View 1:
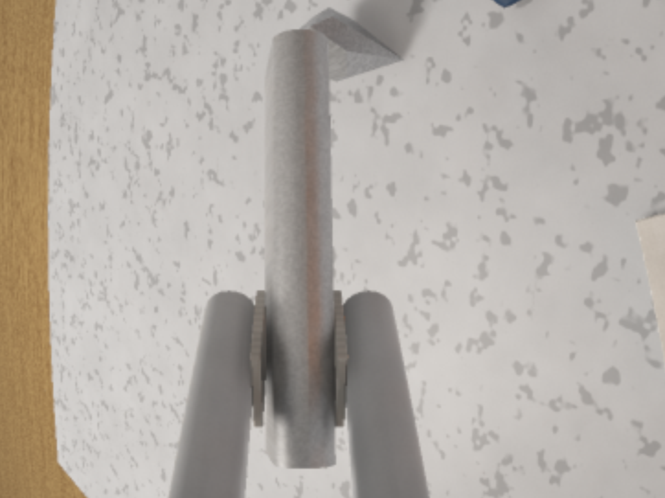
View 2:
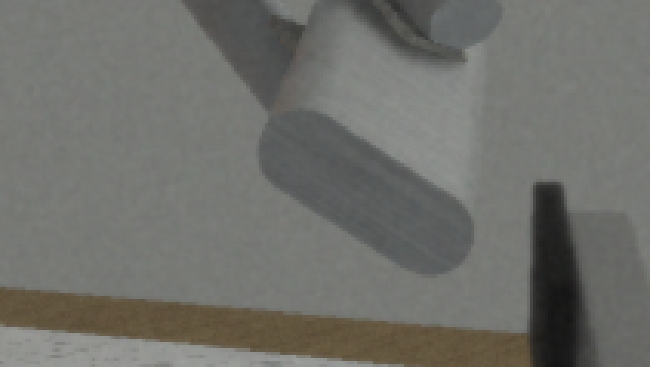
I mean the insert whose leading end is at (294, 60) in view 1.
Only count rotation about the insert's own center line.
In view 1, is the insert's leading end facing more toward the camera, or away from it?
away
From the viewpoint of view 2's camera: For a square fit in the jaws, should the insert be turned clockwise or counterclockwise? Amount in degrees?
clockwise, 7.3 degrees
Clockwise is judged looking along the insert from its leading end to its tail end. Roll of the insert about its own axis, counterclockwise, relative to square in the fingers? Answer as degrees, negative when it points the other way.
+7.3
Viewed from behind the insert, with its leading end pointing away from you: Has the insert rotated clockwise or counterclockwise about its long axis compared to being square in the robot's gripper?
clockwise
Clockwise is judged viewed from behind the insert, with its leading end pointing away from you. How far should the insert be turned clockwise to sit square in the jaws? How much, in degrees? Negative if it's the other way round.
-7.3
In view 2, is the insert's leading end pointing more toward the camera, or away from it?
toward
